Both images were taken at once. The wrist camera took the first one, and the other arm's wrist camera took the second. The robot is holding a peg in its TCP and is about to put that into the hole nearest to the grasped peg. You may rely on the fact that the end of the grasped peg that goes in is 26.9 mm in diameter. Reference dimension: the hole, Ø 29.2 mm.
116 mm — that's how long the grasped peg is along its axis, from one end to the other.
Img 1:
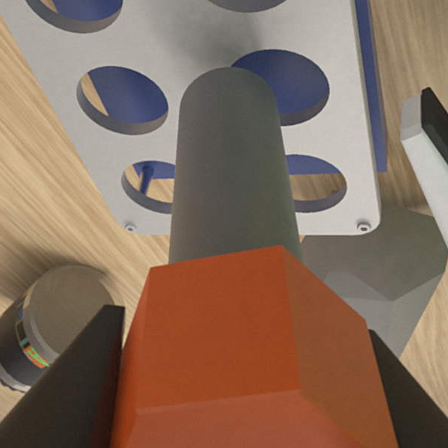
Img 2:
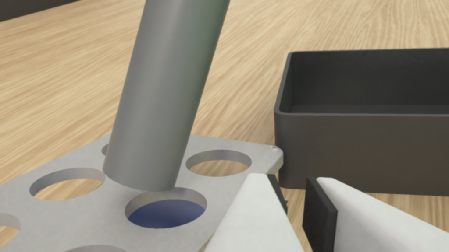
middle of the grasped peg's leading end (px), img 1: [227, 111]
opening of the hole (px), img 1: [275, 89]
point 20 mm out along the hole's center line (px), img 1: [266, 142]
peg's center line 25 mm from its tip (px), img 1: [230, 158]
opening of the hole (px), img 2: [166, 205]
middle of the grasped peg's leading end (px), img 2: [139, 175]
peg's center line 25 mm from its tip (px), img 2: [157, 110]
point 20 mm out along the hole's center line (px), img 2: [161, 154]
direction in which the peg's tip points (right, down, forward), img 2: [-0.29, 0.94, 0.20]
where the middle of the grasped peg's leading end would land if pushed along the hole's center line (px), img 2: [141, 197]
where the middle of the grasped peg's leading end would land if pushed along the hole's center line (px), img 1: [233, 89]

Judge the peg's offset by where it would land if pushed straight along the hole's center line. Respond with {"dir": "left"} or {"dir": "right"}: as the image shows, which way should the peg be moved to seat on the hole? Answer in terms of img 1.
{"dir": "right"}

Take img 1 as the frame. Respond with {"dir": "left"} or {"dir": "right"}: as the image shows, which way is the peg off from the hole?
{"dir": "left"}

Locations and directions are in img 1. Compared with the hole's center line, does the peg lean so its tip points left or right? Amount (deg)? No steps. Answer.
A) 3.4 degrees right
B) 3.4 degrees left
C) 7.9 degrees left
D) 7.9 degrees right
C

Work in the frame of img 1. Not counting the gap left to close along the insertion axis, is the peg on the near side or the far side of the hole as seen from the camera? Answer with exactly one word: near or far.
far

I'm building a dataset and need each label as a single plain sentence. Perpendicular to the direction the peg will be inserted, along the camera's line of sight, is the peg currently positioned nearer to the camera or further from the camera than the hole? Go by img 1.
It is positioned further from the camera.

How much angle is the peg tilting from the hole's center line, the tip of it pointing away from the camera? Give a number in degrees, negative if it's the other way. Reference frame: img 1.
18.6

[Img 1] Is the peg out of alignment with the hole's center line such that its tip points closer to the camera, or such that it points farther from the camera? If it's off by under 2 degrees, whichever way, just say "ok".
farther
